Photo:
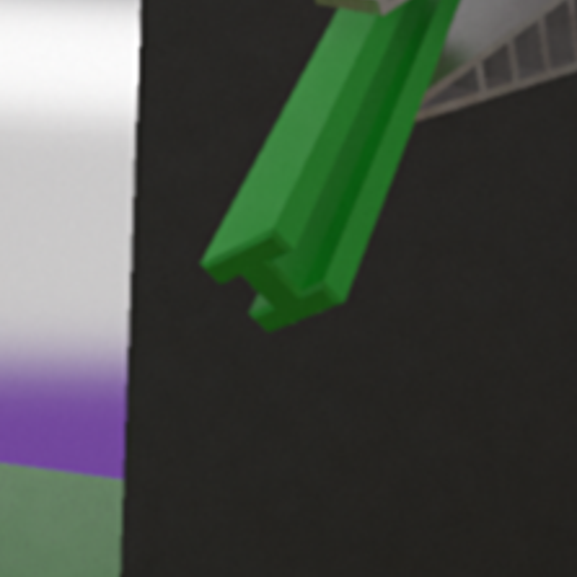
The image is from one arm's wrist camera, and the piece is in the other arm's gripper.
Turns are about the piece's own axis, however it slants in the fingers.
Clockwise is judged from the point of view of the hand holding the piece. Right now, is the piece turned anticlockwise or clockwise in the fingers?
Clockwise
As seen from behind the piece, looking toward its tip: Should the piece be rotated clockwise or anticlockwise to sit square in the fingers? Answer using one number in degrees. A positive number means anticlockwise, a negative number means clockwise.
28
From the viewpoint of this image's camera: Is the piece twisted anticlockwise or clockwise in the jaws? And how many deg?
28 degrees anticlockwise
